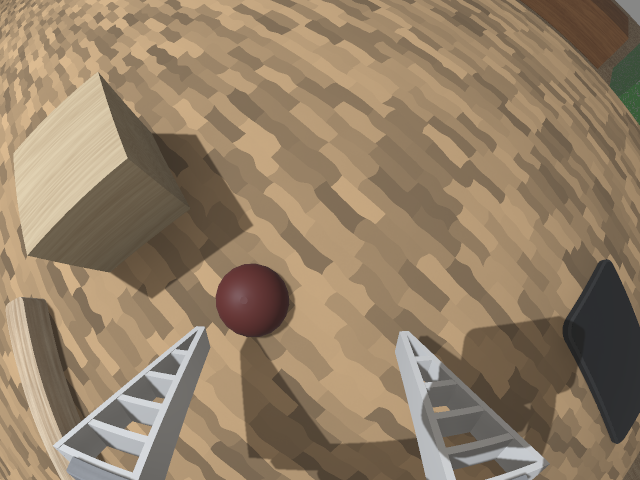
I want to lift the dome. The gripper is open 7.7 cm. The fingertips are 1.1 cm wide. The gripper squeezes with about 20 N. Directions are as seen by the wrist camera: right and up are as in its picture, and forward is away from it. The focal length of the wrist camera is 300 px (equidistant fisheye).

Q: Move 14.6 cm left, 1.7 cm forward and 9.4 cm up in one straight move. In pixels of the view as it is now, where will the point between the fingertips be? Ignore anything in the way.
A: (65, 151)

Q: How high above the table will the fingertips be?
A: 2.4 cm

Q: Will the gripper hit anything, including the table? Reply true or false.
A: true
